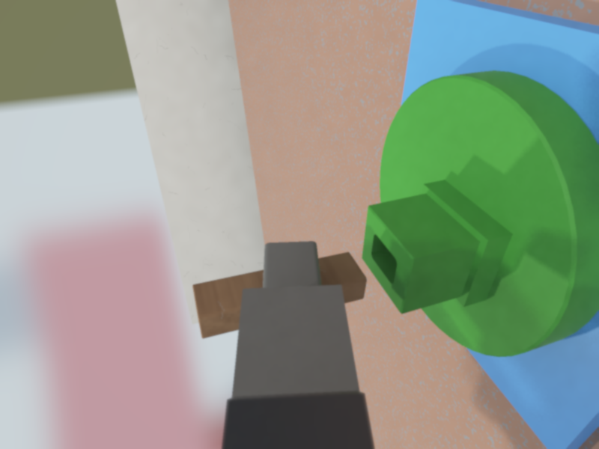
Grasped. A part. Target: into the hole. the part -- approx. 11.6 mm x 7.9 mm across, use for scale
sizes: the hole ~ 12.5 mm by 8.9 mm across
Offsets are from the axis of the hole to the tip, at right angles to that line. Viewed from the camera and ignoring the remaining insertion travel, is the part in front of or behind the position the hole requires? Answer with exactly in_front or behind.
behind
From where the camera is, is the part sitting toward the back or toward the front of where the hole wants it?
back
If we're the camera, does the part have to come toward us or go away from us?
toward us
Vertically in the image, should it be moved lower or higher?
Higher
